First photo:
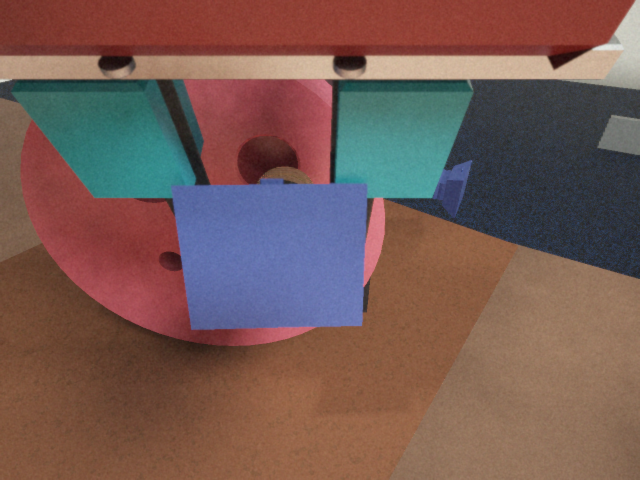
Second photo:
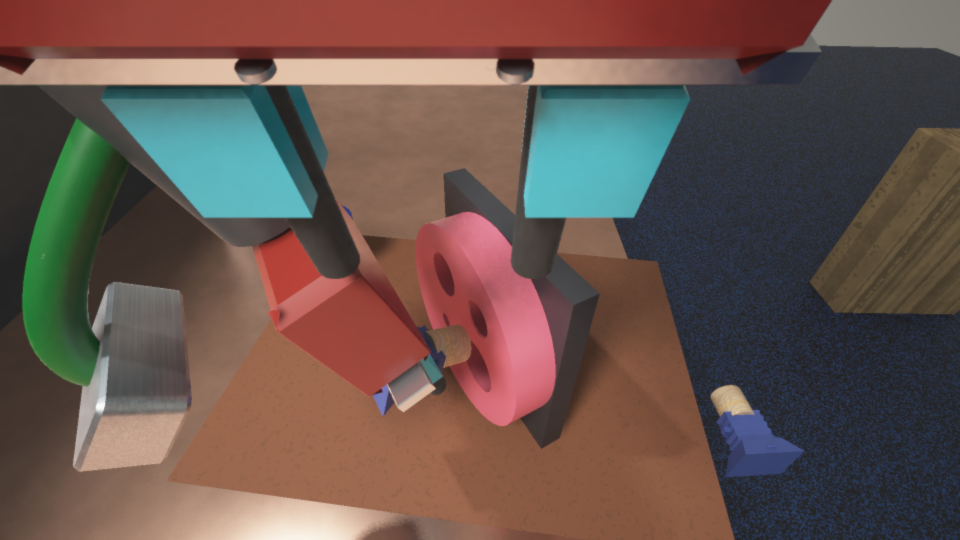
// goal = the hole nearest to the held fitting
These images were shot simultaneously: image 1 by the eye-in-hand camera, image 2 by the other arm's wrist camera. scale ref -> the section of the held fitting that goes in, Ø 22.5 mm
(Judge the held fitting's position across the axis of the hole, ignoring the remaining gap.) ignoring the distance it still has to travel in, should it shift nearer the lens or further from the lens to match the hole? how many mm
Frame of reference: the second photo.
further from the lens, 0.8 mm
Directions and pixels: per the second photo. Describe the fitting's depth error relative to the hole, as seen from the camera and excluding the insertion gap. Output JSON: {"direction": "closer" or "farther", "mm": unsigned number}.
{"direction": "closer", "mm": 0.8}
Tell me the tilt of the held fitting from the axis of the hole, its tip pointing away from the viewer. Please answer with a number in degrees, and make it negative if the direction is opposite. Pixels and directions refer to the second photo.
14
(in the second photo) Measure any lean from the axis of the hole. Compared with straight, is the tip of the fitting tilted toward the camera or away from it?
The tip is tilted 14° away from the camera.
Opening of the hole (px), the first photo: (267, 166)
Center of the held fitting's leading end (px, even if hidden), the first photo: (285, 197)
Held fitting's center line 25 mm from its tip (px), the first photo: (281, 218)
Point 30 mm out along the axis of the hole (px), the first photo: (257, 208)
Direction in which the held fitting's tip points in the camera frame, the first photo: [-0.03, -0.36, 0.93]
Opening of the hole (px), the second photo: (477, 319)
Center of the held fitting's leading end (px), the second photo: (461, 342)
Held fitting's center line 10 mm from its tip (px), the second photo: (447, 346)
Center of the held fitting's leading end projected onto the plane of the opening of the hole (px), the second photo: (483, 333)
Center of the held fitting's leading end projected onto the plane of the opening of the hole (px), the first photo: (288, 177)
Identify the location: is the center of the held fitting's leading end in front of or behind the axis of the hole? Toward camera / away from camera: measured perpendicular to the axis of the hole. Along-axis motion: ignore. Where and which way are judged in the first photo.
Behind
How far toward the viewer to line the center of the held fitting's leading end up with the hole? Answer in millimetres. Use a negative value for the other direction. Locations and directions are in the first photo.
2.9
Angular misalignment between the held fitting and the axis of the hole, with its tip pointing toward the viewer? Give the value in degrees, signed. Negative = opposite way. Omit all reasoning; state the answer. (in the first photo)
-16
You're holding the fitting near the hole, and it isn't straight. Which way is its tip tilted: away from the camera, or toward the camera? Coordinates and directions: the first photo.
away
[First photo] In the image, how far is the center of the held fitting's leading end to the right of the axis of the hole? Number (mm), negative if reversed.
8.6
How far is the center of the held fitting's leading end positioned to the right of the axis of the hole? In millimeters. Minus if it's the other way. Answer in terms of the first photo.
8.6
